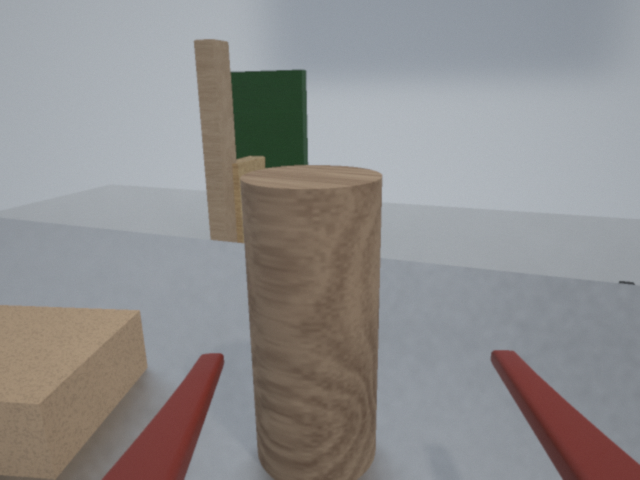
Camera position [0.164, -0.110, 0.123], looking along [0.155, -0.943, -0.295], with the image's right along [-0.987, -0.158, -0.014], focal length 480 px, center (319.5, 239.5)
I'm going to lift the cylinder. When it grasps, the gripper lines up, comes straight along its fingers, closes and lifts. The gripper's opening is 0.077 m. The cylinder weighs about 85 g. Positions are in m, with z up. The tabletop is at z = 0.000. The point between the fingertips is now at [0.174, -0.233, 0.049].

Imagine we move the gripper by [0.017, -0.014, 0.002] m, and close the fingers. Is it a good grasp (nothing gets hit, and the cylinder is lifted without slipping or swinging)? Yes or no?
Yes

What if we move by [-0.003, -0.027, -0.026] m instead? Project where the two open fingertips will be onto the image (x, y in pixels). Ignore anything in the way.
[263, 385] and [479, 383]

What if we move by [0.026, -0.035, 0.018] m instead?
[184, 258] and [402, 255]

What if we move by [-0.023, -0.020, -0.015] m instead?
[315, 372] and [549, 369]

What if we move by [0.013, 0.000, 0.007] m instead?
[178, 334] and [444, 331]

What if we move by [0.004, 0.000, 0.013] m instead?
[207, 316] and [480, 313]

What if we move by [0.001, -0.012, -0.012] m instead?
[237, 372] and [477, 369]

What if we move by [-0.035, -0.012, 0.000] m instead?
[349, 347] and [605, 344]

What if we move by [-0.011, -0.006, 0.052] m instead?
[257, 179] and [548, 175]
